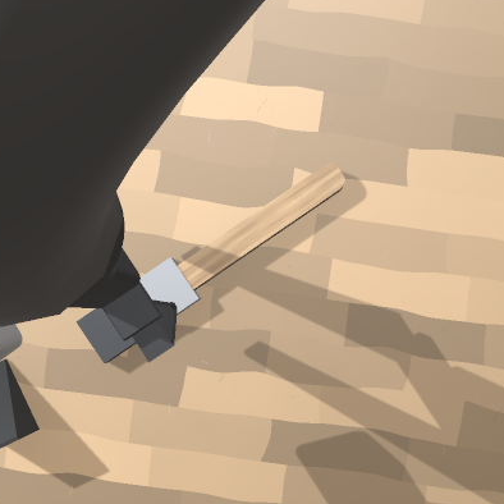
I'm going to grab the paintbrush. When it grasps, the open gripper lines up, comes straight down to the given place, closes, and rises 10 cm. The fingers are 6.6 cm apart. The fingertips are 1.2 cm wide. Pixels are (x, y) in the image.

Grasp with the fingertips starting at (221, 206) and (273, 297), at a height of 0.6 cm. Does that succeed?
Yes
